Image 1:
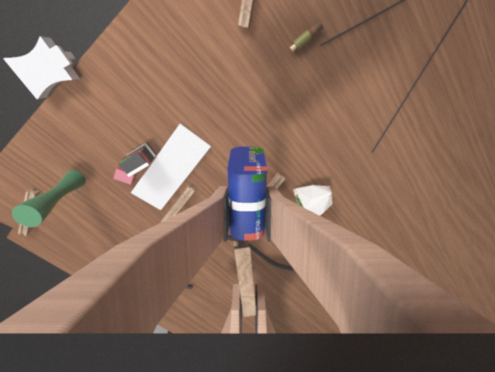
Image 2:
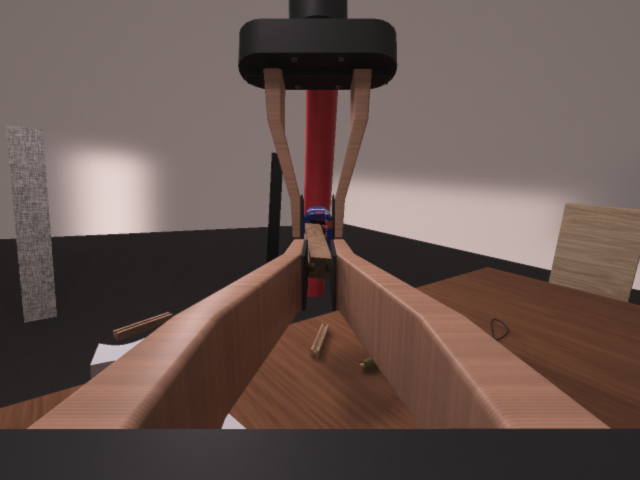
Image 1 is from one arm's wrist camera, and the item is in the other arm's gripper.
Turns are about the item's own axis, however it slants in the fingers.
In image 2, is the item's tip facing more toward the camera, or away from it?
away

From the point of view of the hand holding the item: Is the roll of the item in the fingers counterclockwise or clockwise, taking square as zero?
clockwise

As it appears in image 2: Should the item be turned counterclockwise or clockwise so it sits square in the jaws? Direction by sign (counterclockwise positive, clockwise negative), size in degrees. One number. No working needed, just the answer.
6.3

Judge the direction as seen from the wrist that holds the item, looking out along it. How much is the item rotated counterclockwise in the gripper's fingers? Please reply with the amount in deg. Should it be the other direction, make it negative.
-6.3
